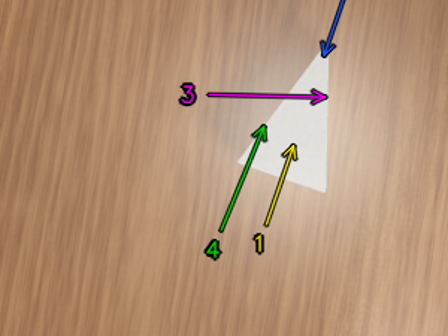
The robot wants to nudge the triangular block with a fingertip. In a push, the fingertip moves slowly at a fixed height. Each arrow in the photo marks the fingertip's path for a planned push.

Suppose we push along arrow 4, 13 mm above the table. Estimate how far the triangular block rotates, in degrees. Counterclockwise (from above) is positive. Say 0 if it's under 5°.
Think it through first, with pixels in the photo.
The push goes from (220, 230) to (263, 126).
In the photo, it goes mostly up.
The center of mass is at (297, 132).
The push's line passes left of the center of mass.
Pushing up, left of the center of mass, turns it clockwise.
Answer: -21
